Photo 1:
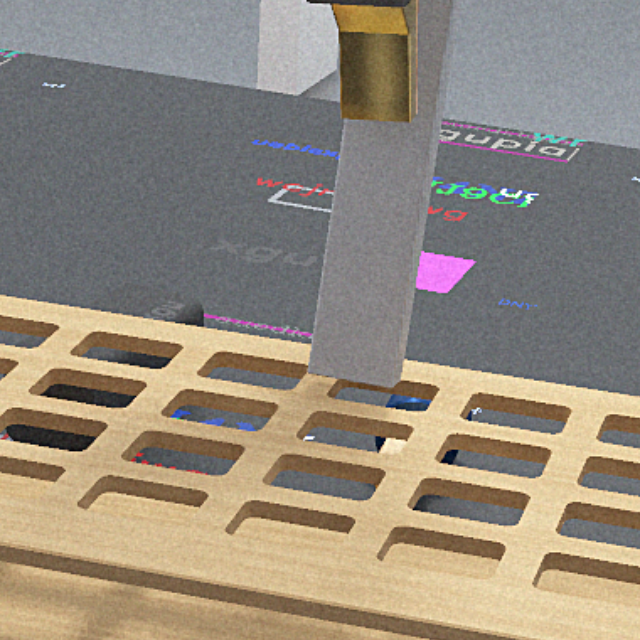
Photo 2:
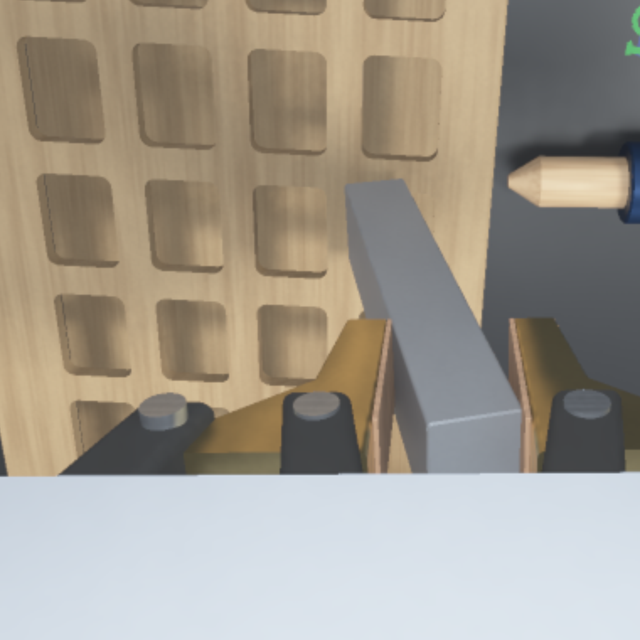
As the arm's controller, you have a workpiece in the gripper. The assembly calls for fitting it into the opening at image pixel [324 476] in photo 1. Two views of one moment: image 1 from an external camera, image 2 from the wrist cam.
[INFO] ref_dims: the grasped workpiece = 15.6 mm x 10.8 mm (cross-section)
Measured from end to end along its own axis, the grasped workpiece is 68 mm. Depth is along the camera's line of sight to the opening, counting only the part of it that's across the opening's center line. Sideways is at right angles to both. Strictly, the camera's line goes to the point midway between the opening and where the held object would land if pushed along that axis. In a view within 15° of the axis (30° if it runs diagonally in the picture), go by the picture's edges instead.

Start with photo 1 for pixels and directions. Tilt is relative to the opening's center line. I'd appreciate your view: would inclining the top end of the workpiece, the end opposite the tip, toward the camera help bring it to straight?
Yes
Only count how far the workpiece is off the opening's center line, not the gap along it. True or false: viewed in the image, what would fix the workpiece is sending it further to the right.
False
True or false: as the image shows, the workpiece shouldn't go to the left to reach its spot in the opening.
False
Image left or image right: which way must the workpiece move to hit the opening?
Image left
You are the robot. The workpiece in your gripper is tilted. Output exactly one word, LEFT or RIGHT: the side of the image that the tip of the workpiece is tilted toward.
LEFT
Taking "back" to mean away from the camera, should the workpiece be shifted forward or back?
forward
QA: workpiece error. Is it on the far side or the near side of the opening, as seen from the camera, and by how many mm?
Far side, 36.1 mm
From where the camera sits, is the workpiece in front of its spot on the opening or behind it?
behind
